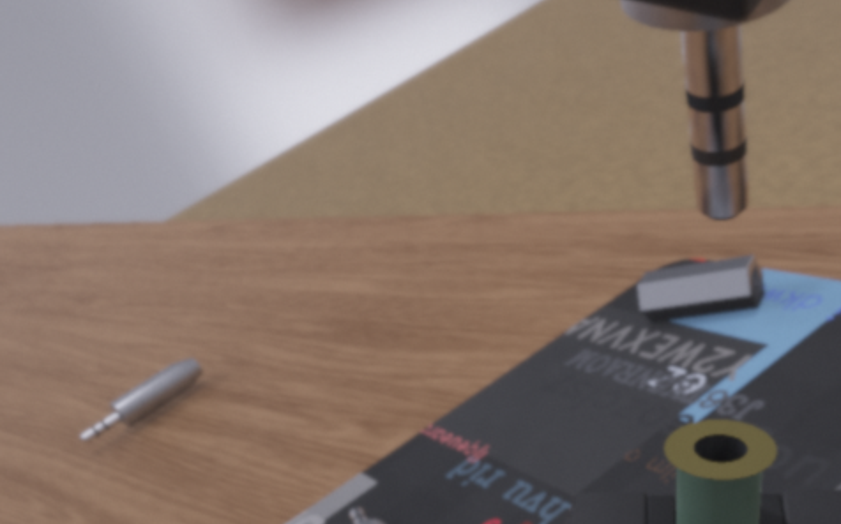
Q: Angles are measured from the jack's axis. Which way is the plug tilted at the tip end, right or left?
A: Right

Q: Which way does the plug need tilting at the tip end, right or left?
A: Left

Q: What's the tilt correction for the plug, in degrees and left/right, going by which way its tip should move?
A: 5.1° left

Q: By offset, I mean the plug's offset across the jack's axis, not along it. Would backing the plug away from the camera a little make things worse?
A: No

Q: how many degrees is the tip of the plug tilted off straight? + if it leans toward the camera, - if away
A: -13.5°

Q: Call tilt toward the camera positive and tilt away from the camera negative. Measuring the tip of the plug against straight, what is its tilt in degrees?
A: -13.5°
